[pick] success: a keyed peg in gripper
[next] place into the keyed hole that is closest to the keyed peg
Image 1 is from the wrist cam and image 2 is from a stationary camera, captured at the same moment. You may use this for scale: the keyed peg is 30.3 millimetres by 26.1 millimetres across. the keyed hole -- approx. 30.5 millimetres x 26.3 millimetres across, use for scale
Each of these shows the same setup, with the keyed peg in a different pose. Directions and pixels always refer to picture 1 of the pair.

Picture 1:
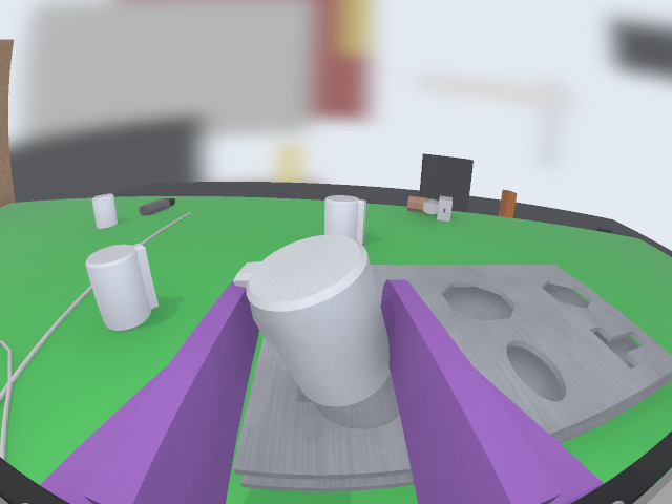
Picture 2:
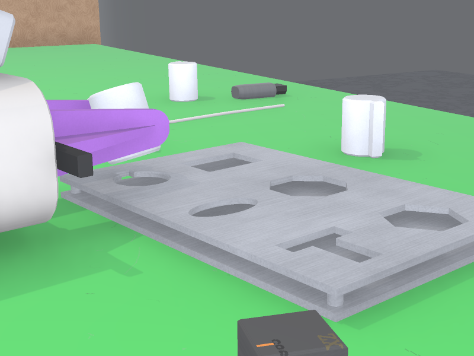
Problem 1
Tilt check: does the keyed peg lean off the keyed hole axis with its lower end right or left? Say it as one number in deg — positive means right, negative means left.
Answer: 16

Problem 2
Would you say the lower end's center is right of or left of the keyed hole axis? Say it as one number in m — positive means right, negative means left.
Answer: -0.0049

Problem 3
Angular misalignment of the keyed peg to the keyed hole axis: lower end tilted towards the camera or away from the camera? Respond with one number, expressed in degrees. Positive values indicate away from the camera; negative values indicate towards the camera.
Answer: 9

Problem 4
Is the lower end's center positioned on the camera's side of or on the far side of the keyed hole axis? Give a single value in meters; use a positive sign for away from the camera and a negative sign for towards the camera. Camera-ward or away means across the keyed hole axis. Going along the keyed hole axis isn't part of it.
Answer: -0.0006

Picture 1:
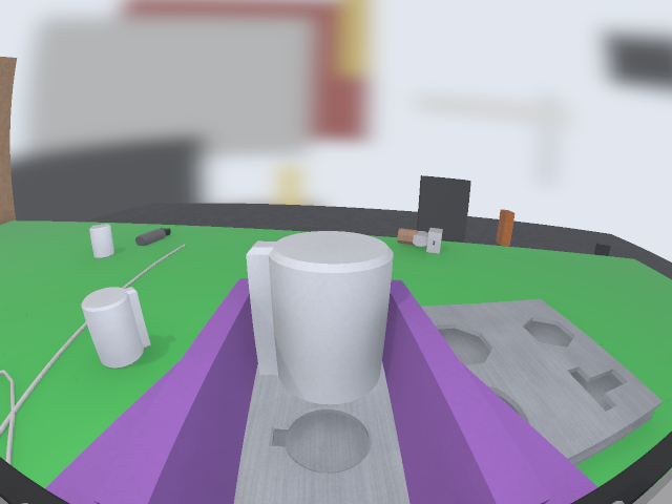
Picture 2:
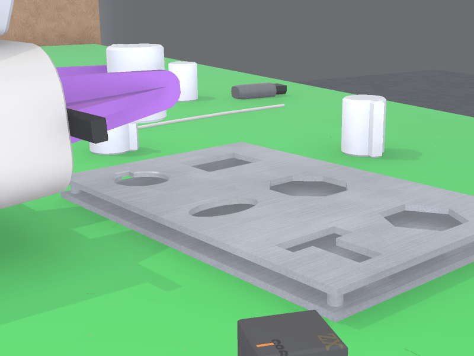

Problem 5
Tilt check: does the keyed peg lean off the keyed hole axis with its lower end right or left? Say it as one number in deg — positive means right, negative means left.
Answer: 0

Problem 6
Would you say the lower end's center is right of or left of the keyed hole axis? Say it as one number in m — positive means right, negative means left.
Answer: 0.0000

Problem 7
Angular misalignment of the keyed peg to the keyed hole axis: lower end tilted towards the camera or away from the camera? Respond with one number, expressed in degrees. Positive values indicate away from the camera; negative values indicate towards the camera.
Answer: 0

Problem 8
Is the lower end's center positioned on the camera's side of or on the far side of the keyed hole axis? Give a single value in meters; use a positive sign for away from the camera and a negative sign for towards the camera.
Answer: 0.0000

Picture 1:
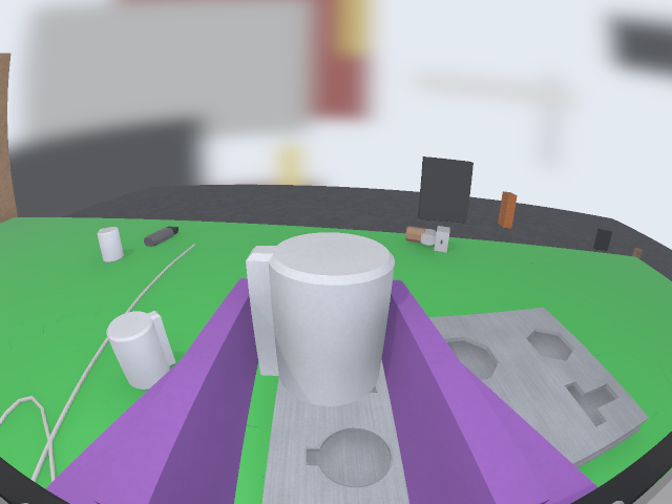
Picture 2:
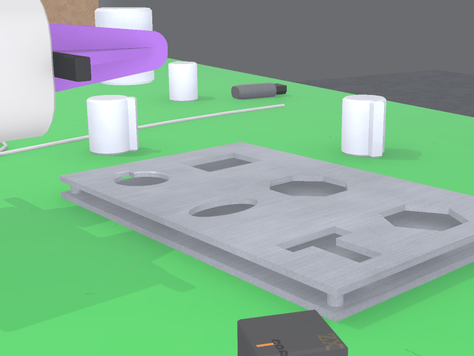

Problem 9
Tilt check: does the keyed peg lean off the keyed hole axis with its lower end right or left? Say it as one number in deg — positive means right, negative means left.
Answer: -1

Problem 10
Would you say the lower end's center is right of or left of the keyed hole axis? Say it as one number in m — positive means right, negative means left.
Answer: -0.0097

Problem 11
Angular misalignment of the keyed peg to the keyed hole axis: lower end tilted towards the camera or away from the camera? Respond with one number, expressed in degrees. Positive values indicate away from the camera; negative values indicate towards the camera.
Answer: 0

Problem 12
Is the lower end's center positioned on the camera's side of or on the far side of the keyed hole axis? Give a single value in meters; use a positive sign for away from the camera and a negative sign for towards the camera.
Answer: -0.0007
